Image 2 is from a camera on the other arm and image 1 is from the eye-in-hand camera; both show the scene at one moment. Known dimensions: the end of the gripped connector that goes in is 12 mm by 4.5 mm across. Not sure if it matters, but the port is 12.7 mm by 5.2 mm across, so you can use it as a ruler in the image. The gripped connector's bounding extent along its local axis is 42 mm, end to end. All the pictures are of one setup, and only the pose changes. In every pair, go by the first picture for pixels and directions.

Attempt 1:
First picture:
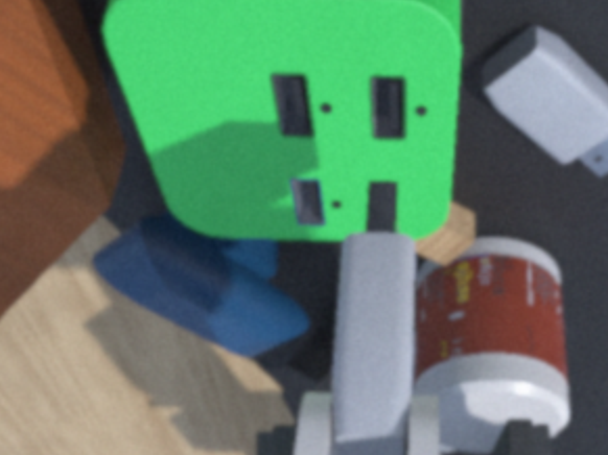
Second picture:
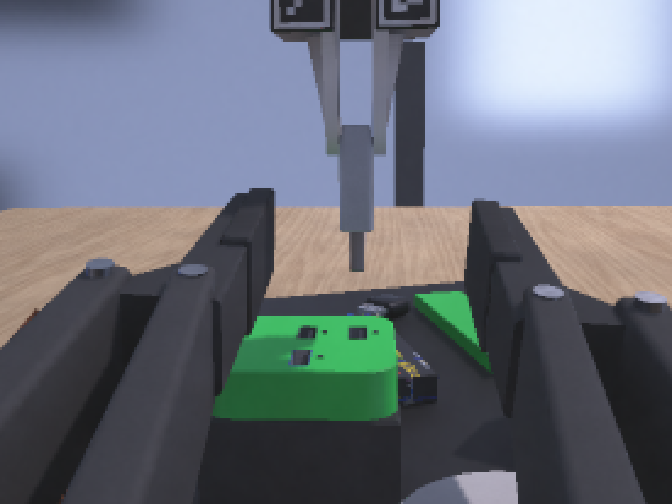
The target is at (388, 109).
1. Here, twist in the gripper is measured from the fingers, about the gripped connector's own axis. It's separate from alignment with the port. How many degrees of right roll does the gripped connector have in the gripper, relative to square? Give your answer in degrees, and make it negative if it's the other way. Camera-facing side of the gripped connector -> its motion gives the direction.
0

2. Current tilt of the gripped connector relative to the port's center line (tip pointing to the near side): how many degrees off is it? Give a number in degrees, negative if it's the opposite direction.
0

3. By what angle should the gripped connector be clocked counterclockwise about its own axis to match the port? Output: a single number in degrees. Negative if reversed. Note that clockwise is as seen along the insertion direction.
0

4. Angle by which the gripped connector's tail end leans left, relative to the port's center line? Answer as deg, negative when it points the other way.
0

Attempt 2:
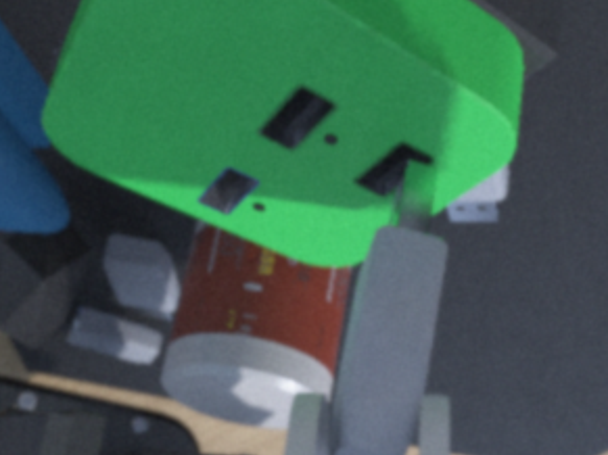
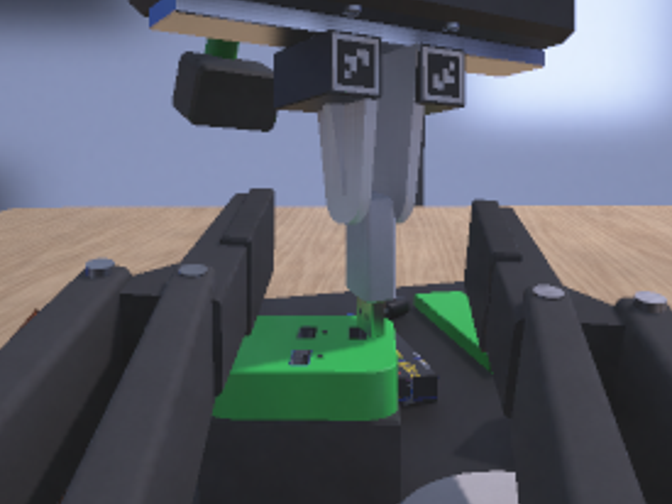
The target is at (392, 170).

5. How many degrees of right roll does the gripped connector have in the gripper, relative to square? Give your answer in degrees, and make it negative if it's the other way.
12

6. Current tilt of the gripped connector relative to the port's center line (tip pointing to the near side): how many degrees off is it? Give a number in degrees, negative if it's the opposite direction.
3

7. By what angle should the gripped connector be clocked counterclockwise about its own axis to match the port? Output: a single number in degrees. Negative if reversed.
-22

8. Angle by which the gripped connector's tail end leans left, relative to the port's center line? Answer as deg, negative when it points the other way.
2

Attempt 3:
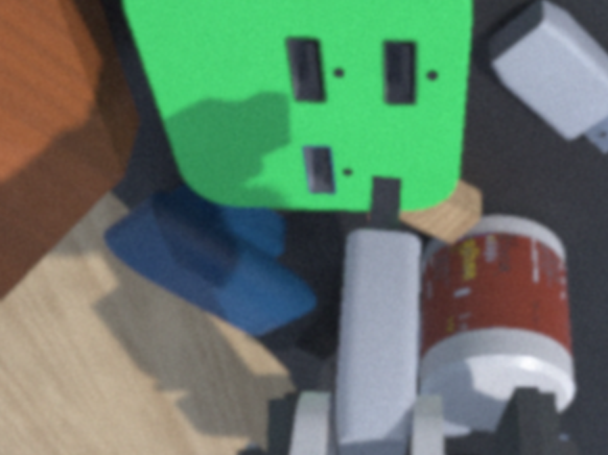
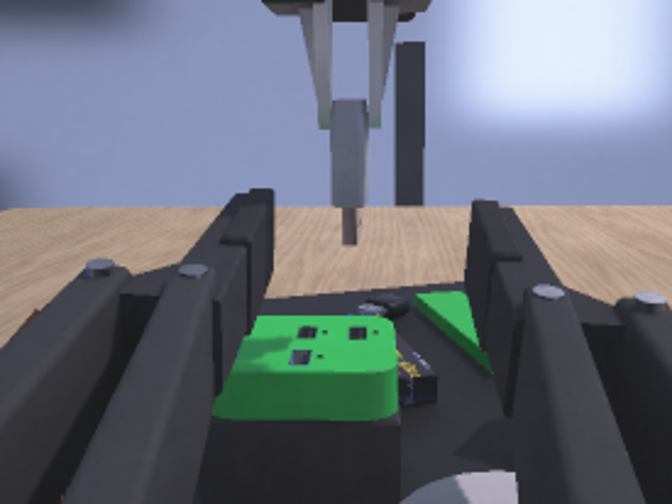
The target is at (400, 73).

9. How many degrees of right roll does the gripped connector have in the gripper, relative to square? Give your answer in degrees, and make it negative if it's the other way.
5

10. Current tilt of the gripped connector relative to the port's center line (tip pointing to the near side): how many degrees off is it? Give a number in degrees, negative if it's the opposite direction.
2

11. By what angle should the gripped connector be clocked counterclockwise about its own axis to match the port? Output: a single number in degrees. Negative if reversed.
5

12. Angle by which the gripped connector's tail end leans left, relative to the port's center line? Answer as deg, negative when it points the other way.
0

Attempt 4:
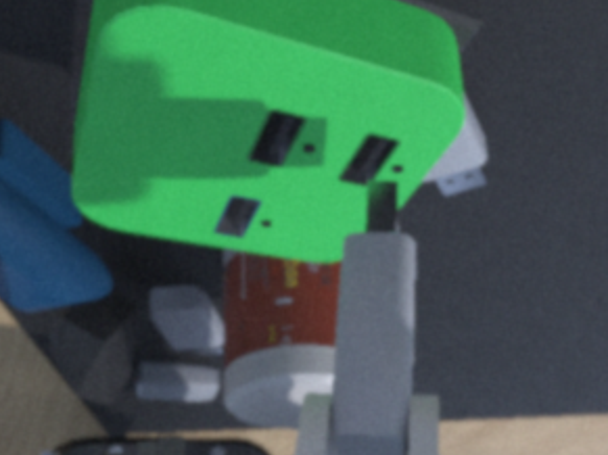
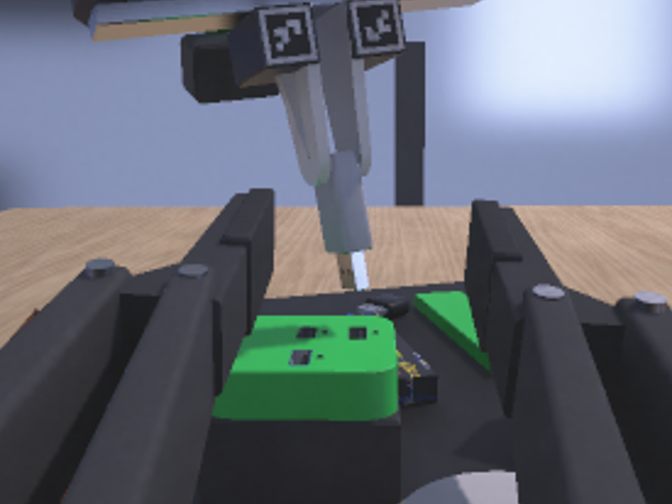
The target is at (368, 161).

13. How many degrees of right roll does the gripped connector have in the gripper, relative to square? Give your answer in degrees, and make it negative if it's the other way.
0

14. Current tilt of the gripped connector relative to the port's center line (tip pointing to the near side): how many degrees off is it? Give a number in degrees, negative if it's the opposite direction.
-8

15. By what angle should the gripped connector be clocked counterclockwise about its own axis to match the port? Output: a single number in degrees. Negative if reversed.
-26

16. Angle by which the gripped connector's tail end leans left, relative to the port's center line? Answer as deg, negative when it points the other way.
6
